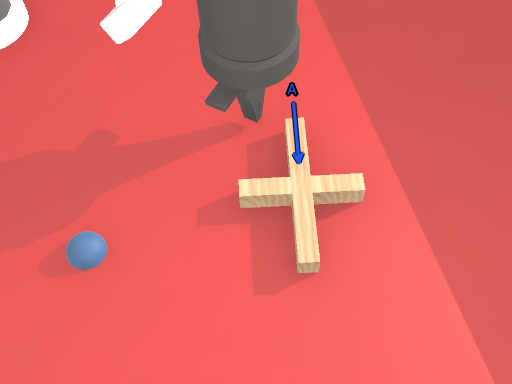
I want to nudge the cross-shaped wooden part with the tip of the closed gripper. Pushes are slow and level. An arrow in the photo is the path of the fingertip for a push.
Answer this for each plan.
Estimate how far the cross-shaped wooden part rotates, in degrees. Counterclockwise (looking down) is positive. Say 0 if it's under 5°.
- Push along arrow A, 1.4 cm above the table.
0
